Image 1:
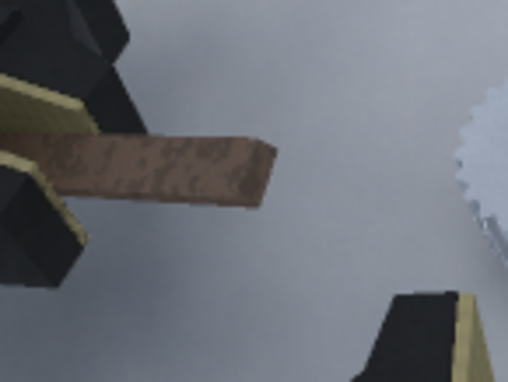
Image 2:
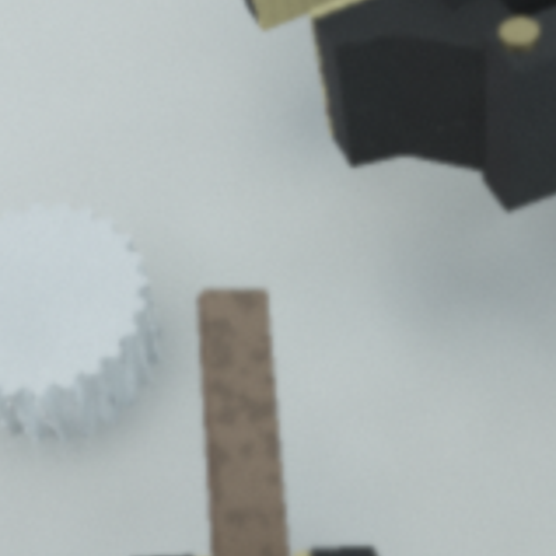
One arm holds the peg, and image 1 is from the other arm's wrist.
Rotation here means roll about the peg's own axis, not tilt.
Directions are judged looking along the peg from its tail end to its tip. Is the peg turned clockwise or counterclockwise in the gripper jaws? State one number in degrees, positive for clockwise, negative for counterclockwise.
+15

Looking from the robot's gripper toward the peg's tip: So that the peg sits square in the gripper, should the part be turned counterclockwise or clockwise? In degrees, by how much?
counterclockwise, 15°

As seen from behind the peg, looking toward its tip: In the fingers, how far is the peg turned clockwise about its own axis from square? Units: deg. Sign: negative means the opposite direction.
+15
